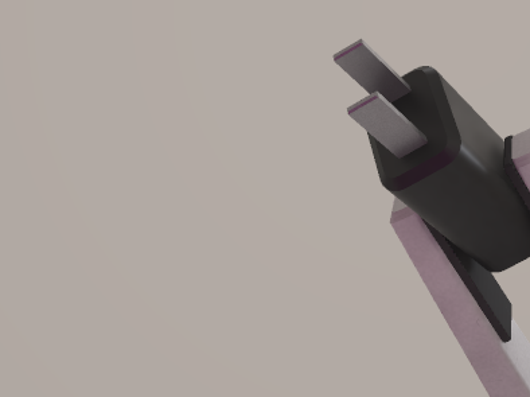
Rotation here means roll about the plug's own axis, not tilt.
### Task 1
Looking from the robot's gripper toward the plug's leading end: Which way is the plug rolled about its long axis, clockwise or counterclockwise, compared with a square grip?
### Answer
Clockwise

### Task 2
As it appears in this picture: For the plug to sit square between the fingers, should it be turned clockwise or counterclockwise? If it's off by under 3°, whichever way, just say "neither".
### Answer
Clockwise

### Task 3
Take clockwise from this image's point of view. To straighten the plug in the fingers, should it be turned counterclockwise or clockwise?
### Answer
Clockwise
